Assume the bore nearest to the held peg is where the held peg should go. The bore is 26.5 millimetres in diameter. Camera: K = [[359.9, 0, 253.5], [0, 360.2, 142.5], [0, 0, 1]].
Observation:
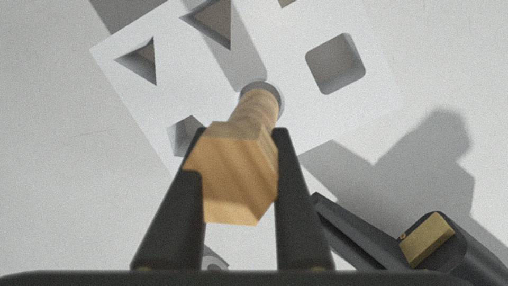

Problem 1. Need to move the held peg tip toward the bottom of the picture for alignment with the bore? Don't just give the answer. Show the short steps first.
Tip at (258,108), bore at (259,103)
Gap along the axis ≈ 16.4 mm
Pushed straight in, it lands at (259,101)
Its miss has a component of 2.3 px toward the top of the picture
Scale that way ≈ 1.65 px/mm
Offset = 2.3 / 1.65 = 1.4 mm
Final answer: Yes

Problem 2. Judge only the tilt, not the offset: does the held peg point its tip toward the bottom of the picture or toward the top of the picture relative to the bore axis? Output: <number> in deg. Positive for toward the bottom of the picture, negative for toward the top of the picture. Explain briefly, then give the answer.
Tip at (258,108)
50 mm back along its center line: (246,139)
If it were straight, that would be at (253,138)
The difference has a component of 0.6 px toward the bottom of the picture
At about 2.24 px/mm, that's 0.6 / 2.24 = 0.3 mm
Its back end leans asin(0.3 / 50) = 0° that way
Final answer: 0

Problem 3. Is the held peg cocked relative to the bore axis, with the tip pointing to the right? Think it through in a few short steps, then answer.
Tip at (258,108)
50 mm back along its center line: (246,139)
If it were straight, that would be at (253,138)
The difference has a component of 7.1 px to the left
At about 2.37 px/mm, that's 7.1 / 2.37 = 3.0 mm
Its back end leans asin(3.0 / 50) = 3° that way, so its tip points to the right
Final answer: Yes

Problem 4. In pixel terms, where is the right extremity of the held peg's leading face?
(278,109)

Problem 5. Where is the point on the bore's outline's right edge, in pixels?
(281,104)

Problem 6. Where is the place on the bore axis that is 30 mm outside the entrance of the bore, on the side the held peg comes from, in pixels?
(256,117)

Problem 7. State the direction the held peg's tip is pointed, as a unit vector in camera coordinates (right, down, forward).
[0.11, -0.35, 0.93]
